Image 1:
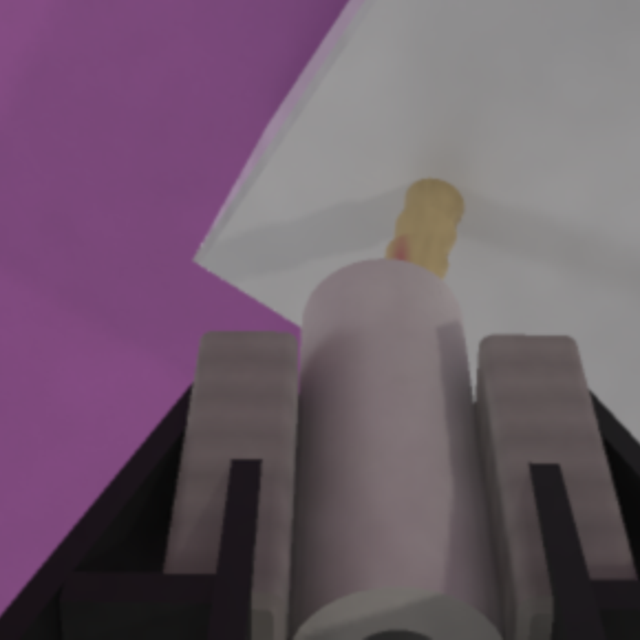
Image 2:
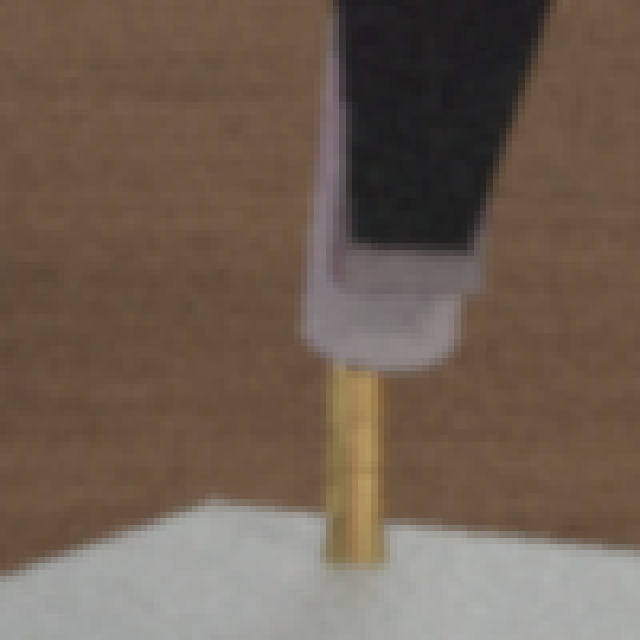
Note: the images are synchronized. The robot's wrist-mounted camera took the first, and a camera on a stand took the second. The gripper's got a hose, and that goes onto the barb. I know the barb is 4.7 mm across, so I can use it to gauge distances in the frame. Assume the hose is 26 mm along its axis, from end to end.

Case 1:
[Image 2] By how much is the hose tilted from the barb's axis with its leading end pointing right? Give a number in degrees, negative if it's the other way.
-4
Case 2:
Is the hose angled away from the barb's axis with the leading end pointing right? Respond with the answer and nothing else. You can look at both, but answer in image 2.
No
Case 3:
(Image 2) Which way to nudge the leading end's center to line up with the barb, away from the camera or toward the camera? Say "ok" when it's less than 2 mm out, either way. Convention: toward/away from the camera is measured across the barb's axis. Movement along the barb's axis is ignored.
ok
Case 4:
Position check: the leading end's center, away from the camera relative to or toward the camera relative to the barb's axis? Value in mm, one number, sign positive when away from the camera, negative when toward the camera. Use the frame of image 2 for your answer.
0.7
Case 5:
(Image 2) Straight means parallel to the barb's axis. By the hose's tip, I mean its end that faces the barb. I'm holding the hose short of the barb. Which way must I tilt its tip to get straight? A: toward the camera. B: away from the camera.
A
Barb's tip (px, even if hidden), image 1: [397, 322]
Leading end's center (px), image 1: [382, 322]
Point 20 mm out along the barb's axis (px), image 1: [318, 570]
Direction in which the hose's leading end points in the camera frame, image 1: [0.01, -0.39, 0.92]
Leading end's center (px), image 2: [378, 340]
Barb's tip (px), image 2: [358, 367]
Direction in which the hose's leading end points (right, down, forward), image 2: [-0.03, 0.88, 0.48]
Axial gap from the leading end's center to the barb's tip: 1.8 mm
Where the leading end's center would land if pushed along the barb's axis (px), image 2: [378, 365]
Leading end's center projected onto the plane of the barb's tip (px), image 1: [387, 305]
